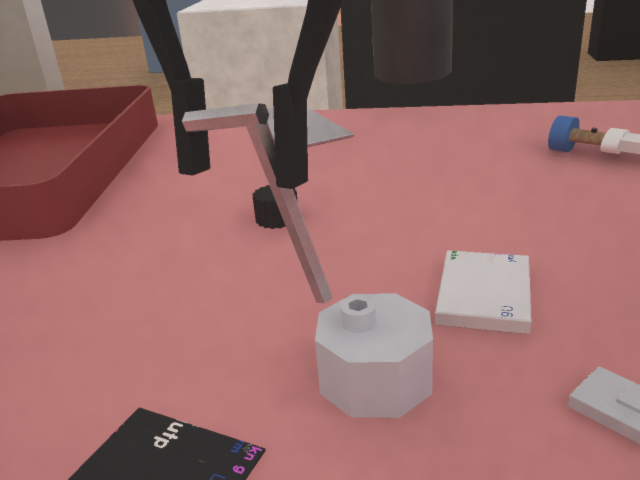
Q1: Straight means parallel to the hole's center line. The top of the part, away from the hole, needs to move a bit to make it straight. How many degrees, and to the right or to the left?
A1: 13.2° to the right
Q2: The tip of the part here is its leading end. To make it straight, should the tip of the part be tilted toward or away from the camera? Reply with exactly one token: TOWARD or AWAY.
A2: TOWARD
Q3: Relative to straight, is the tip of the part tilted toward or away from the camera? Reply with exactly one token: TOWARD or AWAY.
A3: AWAY
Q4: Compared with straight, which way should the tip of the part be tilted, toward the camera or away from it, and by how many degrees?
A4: Toward the camera, 4.2°
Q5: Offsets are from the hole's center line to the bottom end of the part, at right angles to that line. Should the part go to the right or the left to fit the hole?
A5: It should go to the right.
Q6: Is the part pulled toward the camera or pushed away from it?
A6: pushed
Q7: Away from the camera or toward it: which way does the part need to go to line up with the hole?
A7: toward
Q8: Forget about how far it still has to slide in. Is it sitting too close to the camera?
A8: No
